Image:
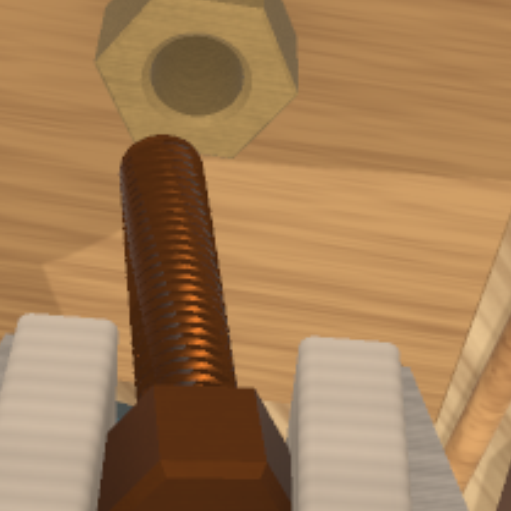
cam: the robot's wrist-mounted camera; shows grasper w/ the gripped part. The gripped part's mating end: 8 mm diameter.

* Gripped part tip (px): (160, 167)
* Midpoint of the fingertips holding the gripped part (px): (204, 385)
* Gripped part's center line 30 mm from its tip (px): (187, 396)
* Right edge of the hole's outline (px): (243, 85)
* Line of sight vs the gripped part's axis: 36°
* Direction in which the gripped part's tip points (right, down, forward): [-0.10, -0.59, 0.80]
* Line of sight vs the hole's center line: 32°
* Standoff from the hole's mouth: 10.6 mm
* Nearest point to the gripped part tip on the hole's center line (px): (191, 141)
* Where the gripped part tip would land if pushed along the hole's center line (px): (167, 105)
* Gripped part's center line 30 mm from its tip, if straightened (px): (135, 395)

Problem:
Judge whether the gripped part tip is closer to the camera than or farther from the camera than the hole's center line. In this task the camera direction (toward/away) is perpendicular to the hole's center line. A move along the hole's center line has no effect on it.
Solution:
Farther

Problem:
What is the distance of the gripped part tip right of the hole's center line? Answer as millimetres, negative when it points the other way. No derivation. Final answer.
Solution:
-2.6

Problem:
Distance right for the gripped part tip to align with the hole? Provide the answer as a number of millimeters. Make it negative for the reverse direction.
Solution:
2.6

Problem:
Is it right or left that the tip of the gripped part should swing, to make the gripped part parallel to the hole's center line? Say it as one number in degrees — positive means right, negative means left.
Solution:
8

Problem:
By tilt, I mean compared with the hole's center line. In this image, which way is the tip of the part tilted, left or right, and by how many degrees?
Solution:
Left, 8 degrees
